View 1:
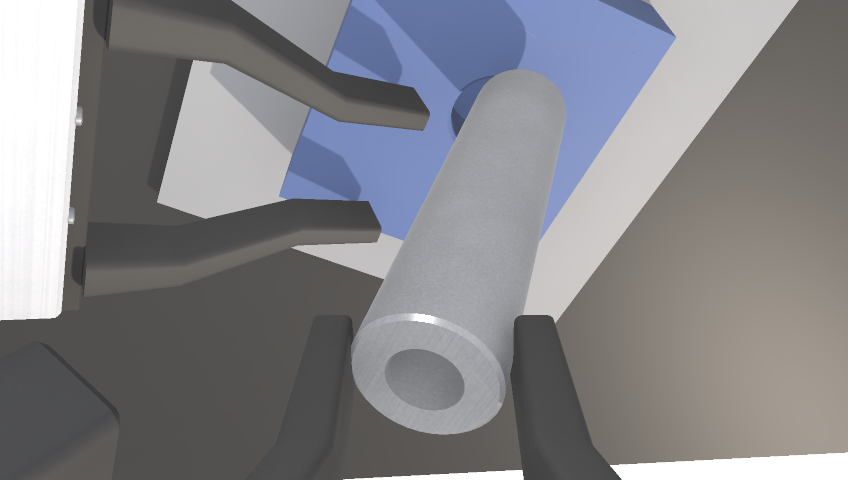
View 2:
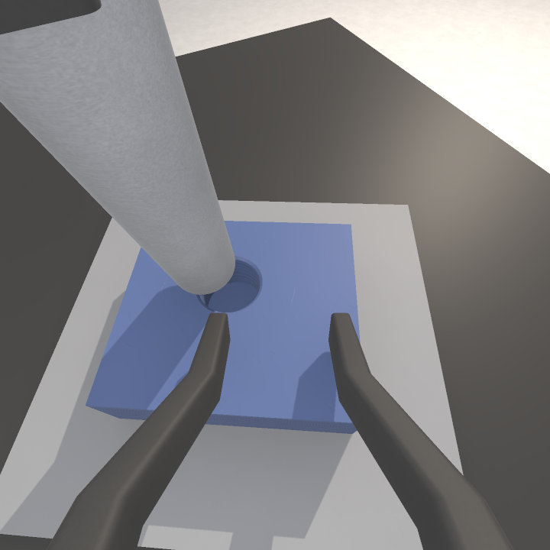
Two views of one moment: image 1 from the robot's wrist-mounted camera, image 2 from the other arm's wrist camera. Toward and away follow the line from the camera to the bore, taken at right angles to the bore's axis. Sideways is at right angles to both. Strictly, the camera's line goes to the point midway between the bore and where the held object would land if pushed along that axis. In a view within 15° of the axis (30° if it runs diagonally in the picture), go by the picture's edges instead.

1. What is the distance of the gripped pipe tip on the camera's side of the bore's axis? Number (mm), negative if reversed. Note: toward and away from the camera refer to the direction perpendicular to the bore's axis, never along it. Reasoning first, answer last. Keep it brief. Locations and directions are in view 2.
View 2: leading end at (203, 263), bore at (228, 283)
View 1: leading end at (519, 113), bore at (494, 119)
Let g be the gap along the axis, d the offset away from view 2's camera, and s the offset to the right in view 2
s ≈ -8.6 mm
In view 2 it looks 12.4 mm out along the axis: 0.53 g + 0.85 d + 0.04 s = 12.4
In view 1 it looks 8.6 mm across the axis (right is positive): 0.98 d - 0.18 s = 8.6
Solving: g = 12.5 mm, d = 7.2 mm
Answer: -7.2
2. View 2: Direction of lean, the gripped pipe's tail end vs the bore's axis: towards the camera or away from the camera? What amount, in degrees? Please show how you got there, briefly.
Leading end at (203, 263)
50 mm back along its center line: (172, 211)
If it were straight, that would be at (171, 182)
The difference has a component of 24.7 px towards the camera
At about 2.05 px/mm, that's 24.7 / 2.05 = 12.0 mm
Its tail end leans asin(12.0 / 50) = 14° that way, so its leading end points away from the camera
Answer: towards, 14°
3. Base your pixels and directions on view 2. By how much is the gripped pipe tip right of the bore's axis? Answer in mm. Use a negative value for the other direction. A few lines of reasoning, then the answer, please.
Leading end at (203, 263), bore at (228, 283)
Gap along the axis ≈ 12.5 mm
Pushed straight in, it lands at (208, 277)
Its miss has a component of 17.4 px left
Scale that way ≈ 2.01 px/mm
Offset = 17.4 / 2.01 = 8.7 mm
Answer: -8.7
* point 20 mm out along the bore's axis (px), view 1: (498, 147)
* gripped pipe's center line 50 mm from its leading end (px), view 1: (494, 184)
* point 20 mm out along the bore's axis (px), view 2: (222, 260)
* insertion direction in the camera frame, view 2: [0.03, 0.53, 0.85]
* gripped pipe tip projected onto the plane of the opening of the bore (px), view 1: (516, 97)
